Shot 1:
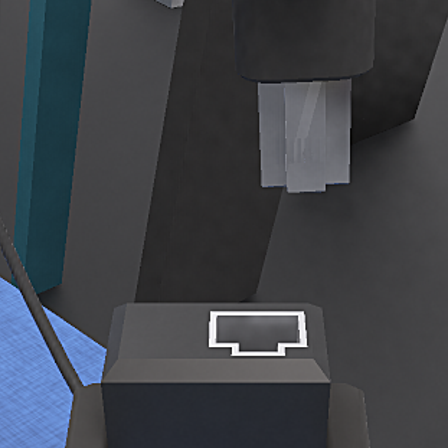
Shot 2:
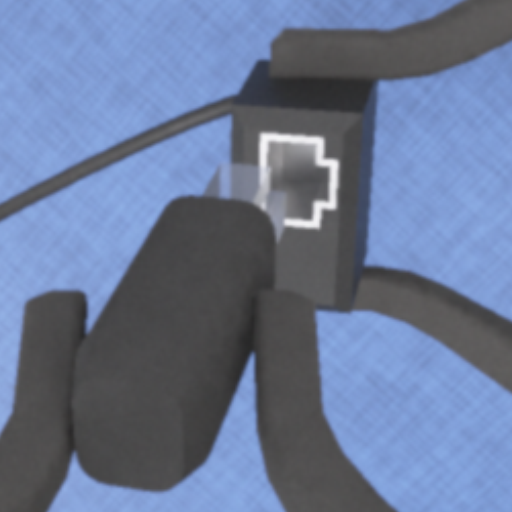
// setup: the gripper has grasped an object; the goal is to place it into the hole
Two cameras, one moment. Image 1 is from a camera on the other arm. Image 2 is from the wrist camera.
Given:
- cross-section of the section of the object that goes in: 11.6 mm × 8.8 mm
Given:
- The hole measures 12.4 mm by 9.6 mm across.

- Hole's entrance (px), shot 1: [257, 329]
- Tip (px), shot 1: [304, 175]
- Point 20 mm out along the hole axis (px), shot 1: [259, 206]
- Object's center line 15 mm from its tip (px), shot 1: [303, 63]
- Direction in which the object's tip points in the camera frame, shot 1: [0.05, 0.79, 0.62]
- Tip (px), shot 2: [244, 204]
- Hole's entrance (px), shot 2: [290, 181]
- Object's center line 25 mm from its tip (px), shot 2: [198, 296]
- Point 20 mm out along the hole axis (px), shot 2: [266, 237]
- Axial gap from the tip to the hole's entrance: 23 mm
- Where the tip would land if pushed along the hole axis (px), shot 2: [274, 141]
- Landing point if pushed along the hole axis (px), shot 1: [297, 320]

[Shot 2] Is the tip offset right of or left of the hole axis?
Left

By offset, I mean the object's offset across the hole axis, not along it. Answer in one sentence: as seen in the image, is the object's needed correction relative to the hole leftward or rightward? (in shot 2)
Its needed correction is rightward.

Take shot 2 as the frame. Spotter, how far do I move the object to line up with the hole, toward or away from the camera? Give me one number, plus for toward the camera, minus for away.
-5 mm

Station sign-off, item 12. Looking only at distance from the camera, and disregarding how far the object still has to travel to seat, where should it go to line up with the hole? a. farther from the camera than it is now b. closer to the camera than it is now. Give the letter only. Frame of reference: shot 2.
a

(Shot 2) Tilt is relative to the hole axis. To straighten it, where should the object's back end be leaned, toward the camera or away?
It should be leaned toward the camera.

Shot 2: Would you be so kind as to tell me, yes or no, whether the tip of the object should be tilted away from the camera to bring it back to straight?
Yes

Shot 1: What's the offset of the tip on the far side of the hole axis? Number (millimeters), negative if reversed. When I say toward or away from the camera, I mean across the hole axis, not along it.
3
